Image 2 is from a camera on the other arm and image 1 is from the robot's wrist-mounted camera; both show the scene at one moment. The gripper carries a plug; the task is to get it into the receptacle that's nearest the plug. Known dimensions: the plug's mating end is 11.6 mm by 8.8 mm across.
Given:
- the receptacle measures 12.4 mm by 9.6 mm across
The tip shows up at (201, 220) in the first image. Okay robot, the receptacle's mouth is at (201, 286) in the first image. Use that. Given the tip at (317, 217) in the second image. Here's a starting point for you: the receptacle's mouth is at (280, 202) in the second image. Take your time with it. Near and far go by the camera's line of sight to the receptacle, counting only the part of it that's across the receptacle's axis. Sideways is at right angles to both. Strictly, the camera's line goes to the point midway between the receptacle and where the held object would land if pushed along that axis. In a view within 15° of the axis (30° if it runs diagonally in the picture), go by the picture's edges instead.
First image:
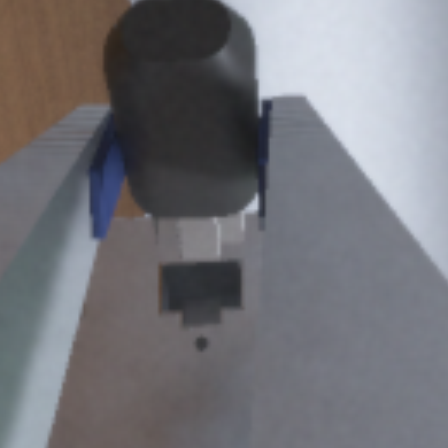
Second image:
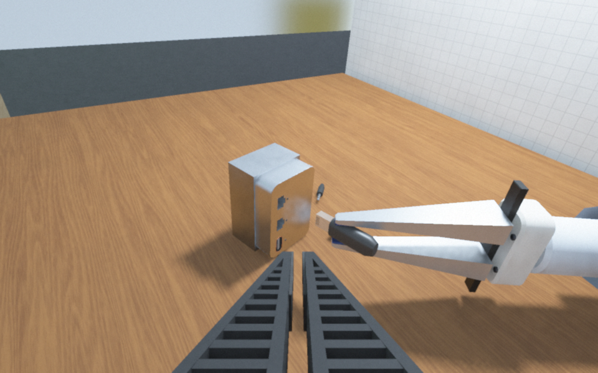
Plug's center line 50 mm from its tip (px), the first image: (178, 47)
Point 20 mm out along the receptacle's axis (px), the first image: (192, 237)
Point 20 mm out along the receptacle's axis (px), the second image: (297, 212)
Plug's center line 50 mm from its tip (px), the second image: (369, 246)
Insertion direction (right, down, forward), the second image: [-0.74, -0.40, 0.53]
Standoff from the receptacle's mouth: 38 mm
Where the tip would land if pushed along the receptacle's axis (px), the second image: (284, 198)
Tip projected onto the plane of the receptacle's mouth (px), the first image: (217, 316)
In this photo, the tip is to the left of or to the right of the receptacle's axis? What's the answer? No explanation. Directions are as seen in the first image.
Right
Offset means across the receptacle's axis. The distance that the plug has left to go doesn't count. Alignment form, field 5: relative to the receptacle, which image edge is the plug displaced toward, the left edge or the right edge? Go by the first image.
Right edge
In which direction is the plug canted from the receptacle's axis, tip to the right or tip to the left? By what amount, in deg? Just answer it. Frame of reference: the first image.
Left, 0.7 deg
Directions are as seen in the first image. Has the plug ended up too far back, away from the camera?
No
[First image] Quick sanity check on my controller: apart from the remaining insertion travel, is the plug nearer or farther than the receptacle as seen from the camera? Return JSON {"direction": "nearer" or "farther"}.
{"direction": "nearer"}
